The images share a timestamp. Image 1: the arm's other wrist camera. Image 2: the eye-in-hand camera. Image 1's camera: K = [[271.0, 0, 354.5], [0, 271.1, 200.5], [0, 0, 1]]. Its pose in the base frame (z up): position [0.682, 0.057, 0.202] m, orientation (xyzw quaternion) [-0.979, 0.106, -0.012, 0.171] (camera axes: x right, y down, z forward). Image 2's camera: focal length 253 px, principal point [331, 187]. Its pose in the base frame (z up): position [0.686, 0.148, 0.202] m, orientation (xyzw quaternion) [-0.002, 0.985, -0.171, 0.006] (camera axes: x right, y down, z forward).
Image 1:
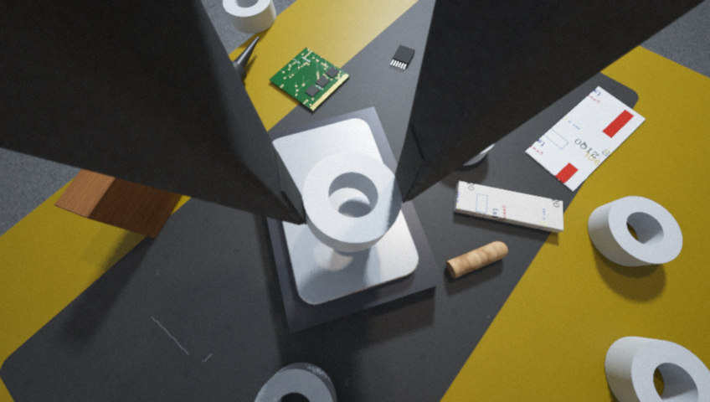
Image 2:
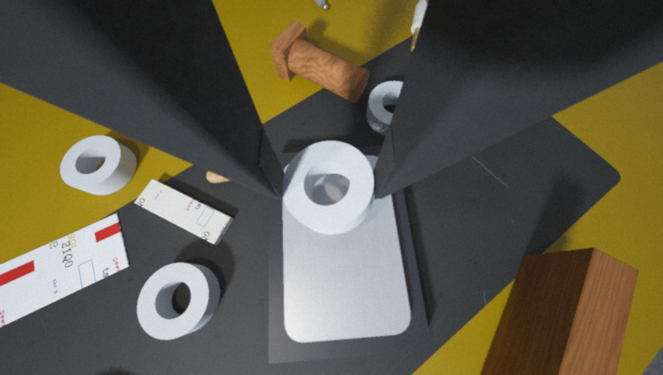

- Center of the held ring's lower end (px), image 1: [348, 208]
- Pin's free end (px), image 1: [357, 212]
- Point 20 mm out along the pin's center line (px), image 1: [357, 200]
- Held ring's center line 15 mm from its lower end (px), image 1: [352, 196]
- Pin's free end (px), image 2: [325, 199]
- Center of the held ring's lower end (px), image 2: [332, 192]
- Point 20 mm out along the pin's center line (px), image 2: [323, 188]
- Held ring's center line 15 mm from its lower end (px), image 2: [327, 184]
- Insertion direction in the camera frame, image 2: [0.01, 0.34, 0.94]
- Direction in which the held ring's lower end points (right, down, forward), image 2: [0.18, 0.30, 0.94]
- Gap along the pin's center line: 12 mm
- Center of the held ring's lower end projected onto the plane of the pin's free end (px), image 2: [332, 199]
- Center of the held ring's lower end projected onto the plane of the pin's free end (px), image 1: [349, 214]
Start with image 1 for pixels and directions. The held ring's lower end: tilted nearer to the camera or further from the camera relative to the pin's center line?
Nearer
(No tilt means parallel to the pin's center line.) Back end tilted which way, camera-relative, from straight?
Away from the camera.
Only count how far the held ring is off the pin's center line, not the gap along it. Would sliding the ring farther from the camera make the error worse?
No
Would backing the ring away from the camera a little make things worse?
No
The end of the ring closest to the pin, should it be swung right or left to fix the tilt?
It should be swung right.
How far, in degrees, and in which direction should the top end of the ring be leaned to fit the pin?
9° to the left
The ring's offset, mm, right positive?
-5 mm
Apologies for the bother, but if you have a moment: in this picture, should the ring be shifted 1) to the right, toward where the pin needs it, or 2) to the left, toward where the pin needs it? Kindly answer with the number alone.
1
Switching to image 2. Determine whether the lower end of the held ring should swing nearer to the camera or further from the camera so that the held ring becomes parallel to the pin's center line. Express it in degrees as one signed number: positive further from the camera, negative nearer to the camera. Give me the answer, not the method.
-1
